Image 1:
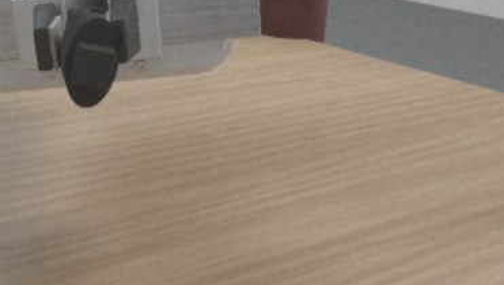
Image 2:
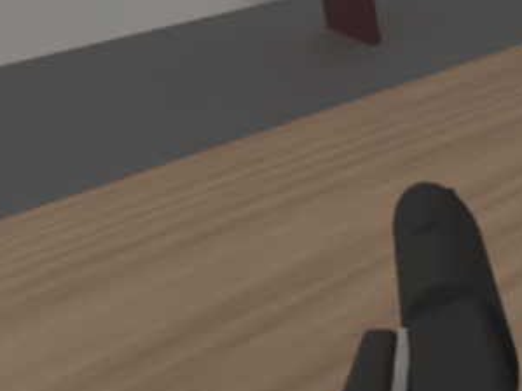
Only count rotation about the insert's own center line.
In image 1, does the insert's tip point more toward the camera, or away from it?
toward
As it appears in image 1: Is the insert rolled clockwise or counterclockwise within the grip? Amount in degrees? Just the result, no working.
clockwise, 18°
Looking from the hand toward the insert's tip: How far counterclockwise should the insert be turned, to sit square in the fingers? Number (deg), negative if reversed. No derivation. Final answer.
-18
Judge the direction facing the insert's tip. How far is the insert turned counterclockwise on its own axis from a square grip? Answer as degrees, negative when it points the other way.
-18
